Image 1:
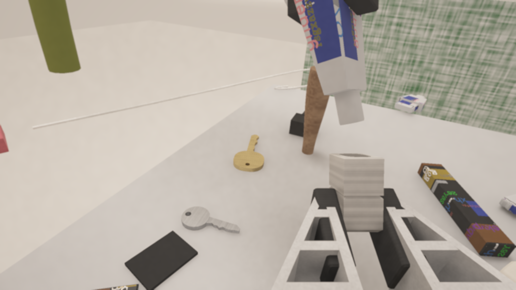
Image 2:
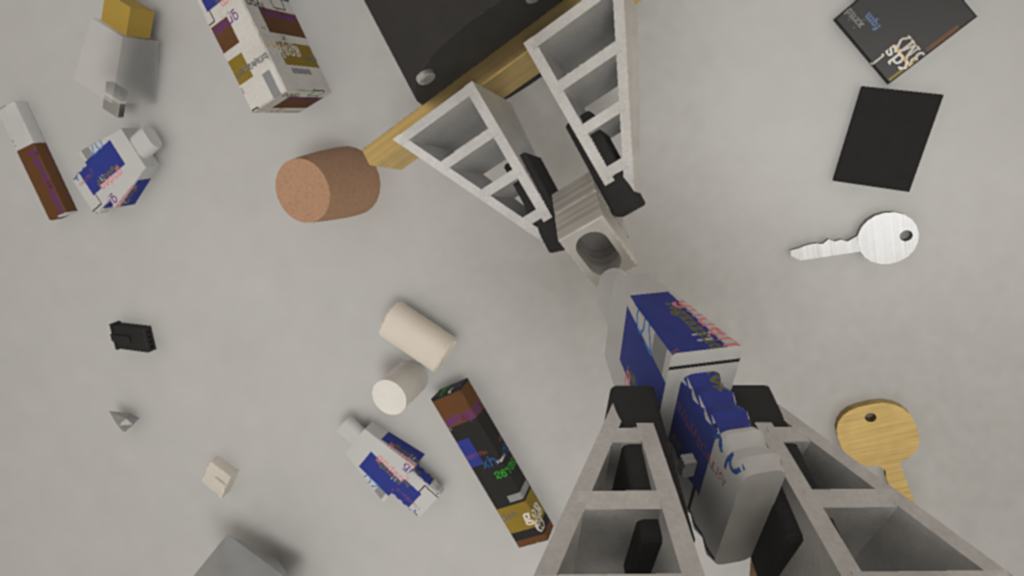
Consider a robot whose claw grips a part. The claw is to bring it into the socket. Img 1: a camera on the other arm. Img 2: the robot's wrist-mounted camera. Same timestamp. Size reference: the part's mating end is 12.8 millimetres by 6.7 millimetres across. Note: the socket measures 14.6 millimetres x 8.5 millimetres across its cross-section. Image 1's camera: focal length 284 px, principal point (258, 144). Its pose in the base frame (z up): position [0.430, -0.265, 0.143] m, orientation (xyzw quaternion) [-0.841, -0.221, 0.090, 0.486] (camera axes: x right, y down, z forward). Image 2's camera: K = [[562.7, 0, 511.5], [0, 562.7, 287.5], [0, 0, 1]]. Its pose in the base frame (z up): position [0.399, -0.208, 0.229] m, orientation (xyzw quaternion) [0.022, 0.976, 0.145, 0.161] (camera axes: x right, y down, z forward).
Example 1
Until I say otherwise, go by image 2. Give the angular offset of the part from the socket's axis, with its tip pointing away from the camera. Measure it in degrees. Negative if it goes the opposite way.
3

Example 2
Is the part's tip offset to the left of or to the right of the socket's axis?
Right

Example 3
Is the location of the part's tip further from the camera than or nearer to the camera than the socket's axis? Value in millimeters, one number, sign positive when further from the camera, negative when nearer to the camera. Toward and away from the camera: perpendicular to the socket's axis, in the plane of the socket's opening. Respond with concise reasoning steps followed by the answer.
Image 2: tip at (610, 289), socket at (598, 254)
Image 1: tip at (352, 122), socket at (354, 155)
Let g be the gap along the axis, d the offset away from image 2's camera, and s the offset to the right in image 2
s ≈ 0.8 mm
In image 2 it looks 9.0 mm out along the axis: 0.6 g + 0.8 d = 9.0
In image 1 it looks 11.4 mm out along the axis: 1.0 g + 0.08 d = 11.4
Solving: g = 11.2 mm, d = 2.9 mm
Answer: 2.9

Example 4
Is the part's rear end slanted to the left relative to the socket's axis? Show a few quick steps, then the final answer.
Tip at (610, 289)
50 mm back along its center line: (707, 452)
If it were straight, that would be at (655, 476)
The difference has a component of 56.1 px to the right
At about 6.08 px/mm, that's 56.1 / 6.08 = 9.2 mm
Its rear end leans asin(9.2 / 50) = 11° that way, so its tip points to the left
Answer: No

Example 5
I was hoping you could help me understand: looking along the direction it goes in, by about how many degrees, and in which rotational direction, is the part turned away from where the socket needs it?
36° clockwise

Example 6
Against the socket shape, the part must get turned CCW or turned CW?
CCW
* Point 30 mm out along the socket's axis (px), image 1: (355, 67)
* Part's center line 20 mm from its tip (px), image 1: (342, 66)
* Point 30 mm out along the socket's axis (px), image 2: (618, 337)
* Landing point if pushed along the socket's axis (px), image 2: (604, 261)
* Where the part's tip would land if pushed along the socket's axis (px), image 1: (351, 154)
